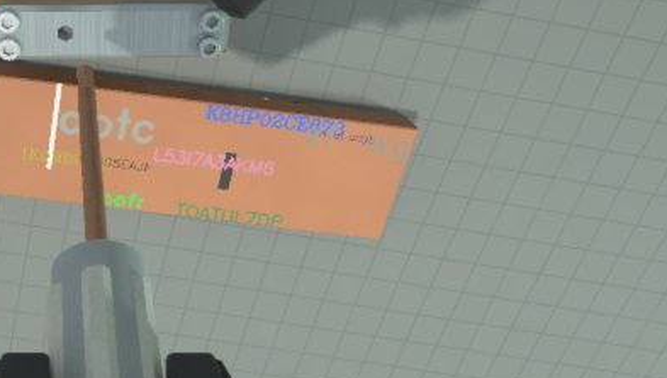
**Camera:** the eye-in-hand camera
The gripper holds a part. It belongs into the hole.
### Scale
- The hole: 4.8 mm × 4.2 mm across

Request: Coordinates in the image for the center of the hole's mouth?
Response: x=65, y=33
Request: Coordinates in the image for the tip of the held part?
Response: x=85, y=70
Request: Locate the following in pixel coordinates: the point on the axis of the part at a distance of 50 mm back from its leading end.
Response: x=94, y=210
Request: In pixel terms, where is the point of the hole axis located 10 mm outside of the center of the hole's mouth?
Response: x=65, y=47
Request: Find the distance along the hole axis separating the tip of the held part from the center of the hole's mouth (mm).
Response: 24.3 mm
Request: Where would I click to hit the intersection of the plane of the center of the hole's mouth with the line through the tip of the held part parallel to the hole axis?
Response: x=84, y=35
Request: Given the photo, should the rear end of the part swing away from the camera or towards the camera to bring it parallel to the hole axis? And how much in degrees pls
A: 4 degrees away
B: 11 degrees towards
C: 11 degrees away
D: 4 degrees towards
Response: B
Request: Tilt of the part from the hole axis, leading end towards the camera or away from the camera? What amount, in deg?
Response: Towards, 11 degrees
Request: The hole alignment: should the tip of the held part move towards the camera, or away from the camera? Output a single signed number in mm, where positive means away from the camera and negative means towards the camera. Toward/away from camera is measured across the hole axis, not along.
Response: -0.6
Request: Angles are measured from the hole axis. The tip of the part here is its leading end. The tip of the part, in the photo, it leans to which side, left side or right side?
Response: left
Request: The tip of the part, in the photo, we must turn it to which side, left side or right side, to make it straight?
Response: right
